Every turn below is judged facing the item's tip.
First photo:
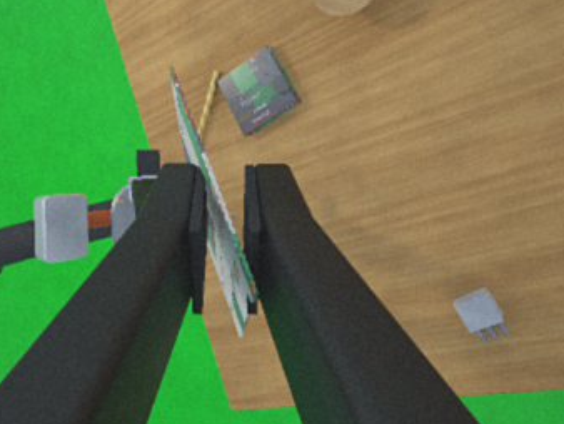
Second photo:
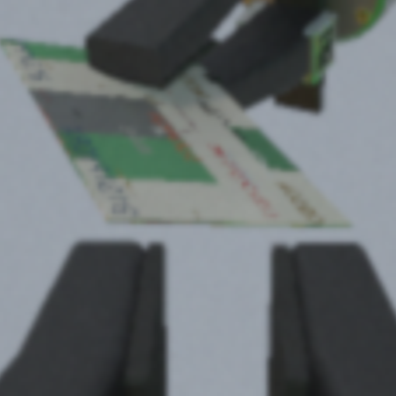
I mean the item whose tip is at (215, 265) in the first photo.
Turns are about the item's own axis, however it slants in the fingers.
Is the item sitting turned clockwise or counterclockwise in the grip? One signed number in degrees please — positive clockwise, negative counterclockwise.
19.8
